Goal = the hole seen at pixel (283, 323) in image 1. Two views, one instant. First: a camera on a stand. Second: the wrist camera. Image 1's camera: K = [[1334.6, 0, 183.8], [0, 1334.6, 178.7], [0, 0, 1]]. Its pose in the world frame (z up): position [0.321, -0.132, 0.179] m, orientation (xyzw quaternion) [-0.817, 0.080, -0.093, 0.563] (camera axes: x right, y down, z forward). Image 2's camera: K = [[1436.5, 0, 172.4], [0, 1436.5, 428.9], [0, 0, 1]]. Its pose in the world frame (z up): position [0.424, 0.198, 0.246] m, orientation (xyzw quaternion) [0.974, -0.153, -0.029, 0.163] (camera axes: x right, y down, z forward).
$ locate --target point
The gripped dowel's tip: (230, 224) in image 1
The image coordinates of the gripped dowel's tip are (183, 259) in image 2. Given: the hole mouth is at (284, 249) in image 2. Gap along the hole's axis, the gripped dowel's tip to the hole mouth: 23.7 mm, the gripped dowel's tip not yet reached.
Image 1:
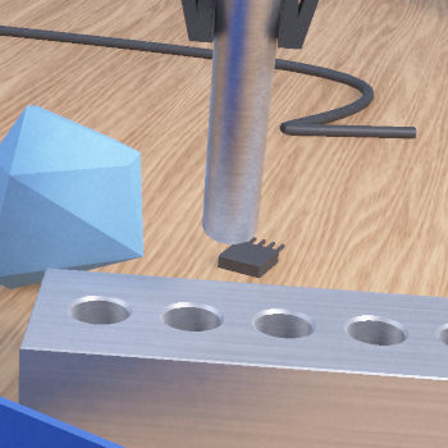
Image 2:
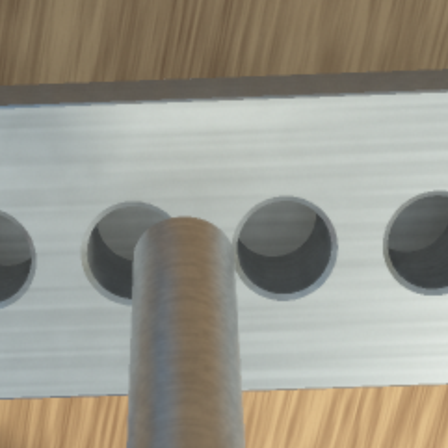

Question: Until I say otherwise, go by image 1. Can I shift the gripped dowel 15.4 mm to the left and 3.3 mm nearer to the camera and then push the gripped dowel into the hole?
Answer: Not yet. That move goes the wrong way. Tilt the gripped dowel's rear end 22° further from the camera, pivoting on its leading end. Shift the gripped dowel 15.4 mm to the right and 3.3 mm nearer to the camera. Then push it straight in.
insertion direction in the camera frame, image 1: [-0.06, 0.94, 0.35]
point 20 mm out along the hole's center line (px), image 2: (294, 279)
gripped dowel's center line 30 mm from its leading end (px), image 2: (185, 401)
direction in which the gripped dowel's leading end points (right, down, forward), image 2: [0.00, -0.66, 0.76]
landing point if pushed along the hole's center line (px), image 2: (183, 225)
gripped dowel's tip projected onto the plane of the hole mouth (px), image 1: (223, 311)
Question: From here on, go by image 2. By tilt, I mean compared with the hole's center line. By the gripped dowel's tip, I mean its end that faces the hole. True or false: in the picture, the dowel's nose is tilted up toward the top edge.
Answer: True
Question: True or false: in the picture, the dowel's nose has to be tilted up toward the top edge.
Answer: False
